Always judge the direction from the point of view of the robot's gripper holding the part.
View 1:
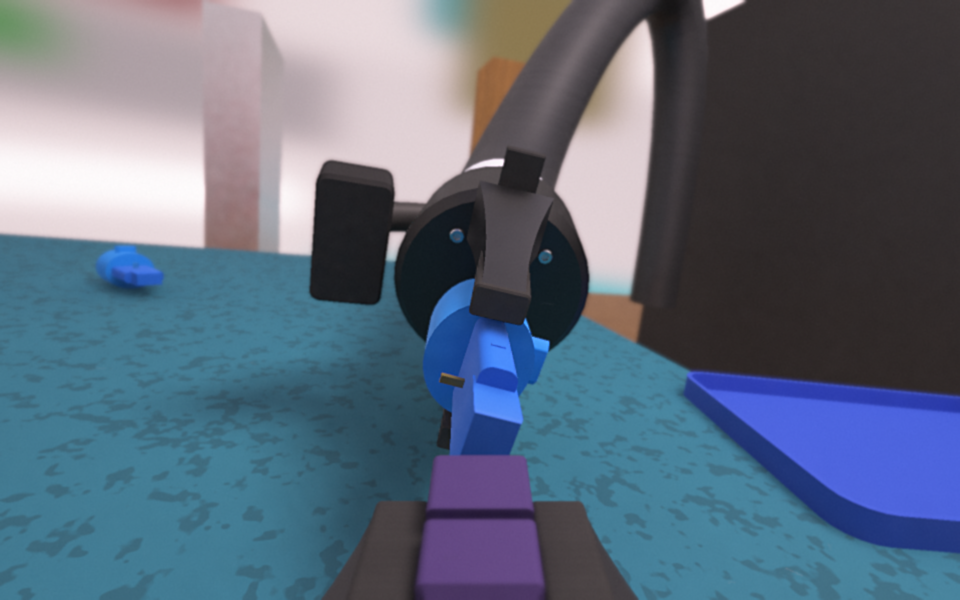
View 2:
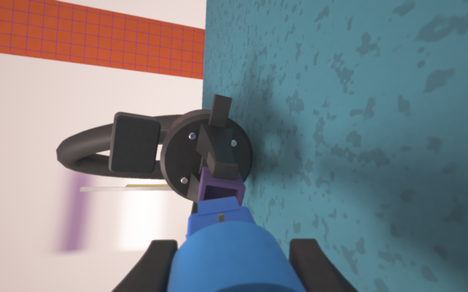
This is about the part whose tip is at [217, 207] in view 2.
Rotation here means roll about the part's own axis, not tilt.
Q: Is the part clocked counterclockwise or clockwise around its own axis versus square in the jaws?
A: Counterclockwise
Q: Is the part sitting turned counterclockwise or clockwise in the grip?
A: Counterclockwise
